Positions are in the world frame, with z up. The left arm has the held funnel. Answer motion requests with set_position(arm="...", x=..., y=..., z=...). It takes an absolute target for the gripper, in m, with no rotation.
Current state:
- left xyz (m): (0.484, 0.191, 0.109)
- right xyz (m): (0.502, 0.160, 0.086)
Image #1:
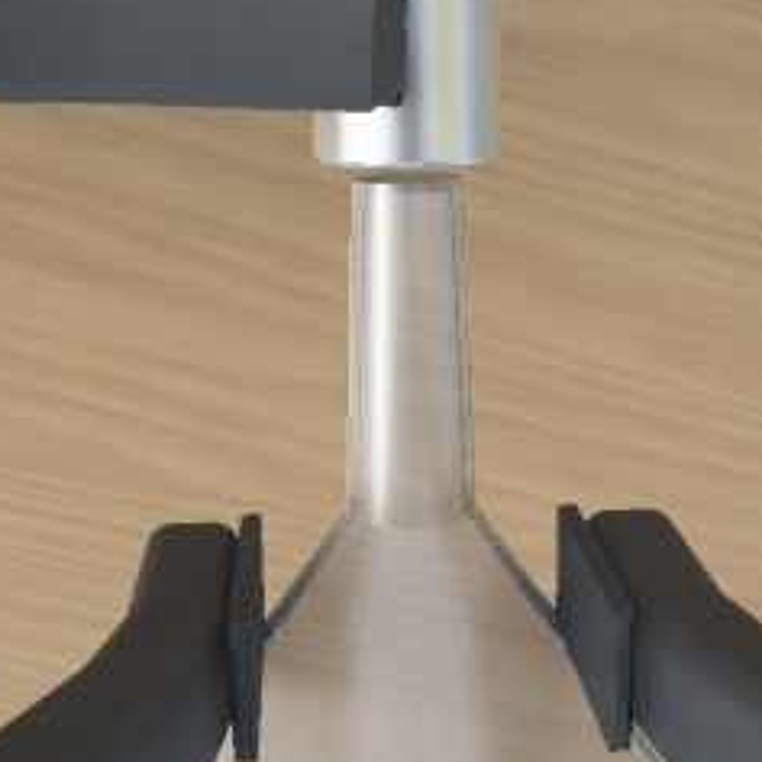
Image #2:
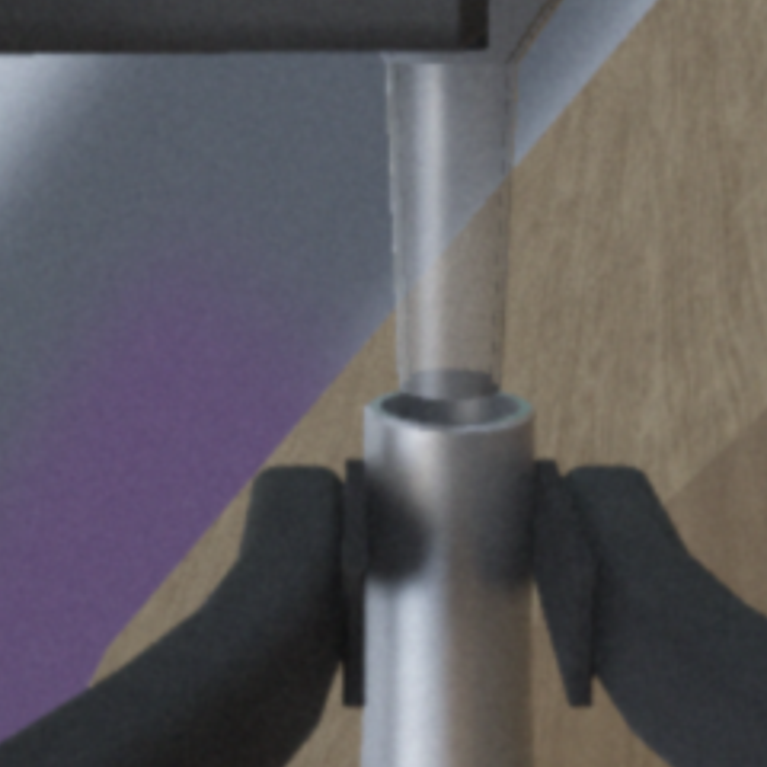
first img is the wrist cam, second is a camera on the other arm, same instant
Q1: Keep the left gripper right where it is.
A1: set_position(arm="left", x=0.484, y=0.191, z=0.109)
